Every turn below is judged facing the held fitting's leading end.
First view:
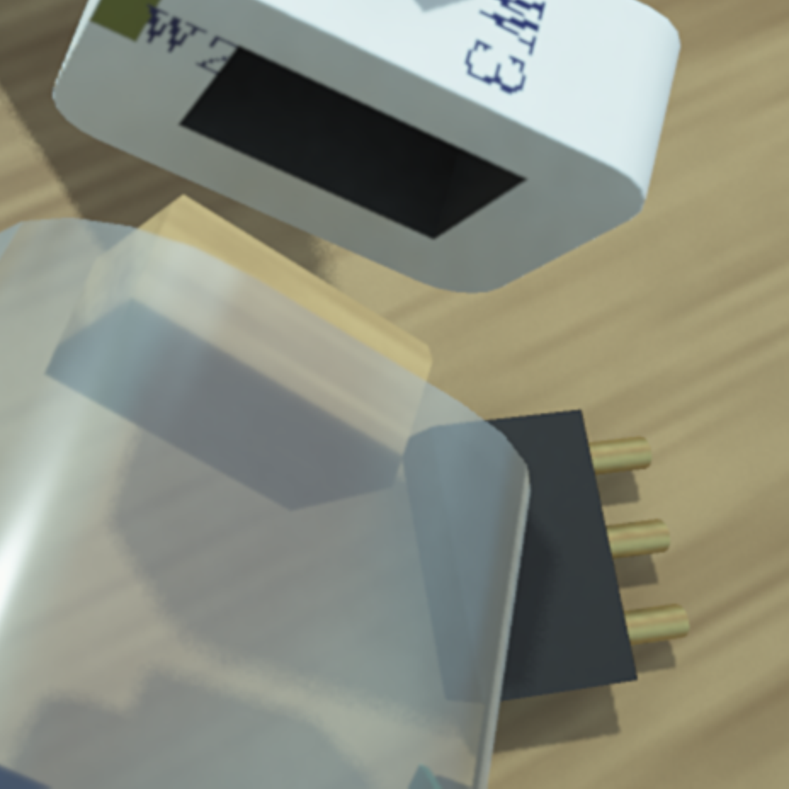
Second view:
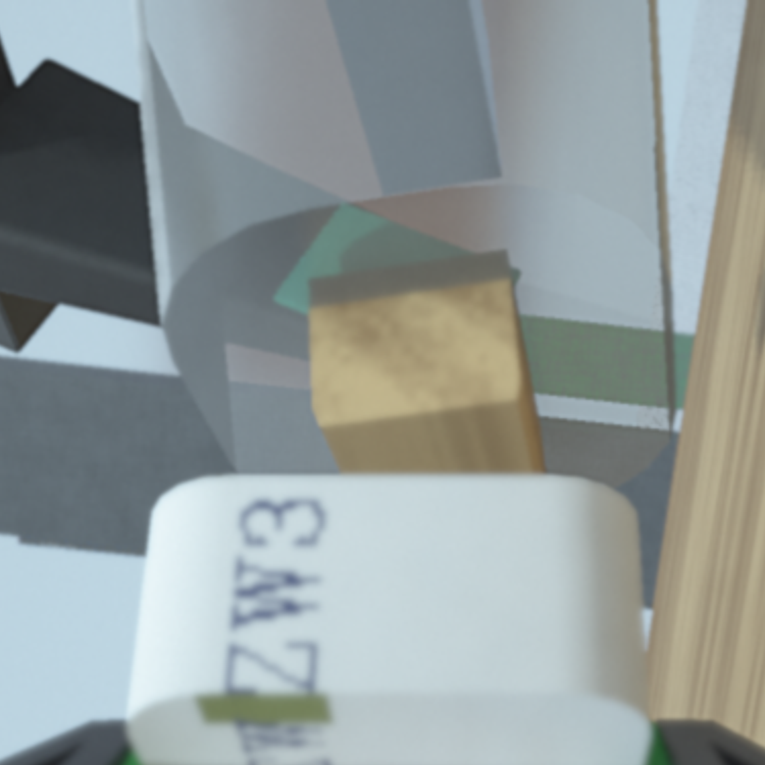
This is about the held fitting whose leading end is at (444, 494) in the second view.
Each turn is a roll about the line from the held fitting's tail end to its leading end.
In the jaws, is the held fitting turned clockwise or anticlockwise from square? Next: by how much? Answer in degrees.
anticlockwise, 8 degrees

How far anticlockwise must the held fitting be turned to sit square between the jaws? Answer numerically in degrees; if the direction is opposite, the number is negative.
-8
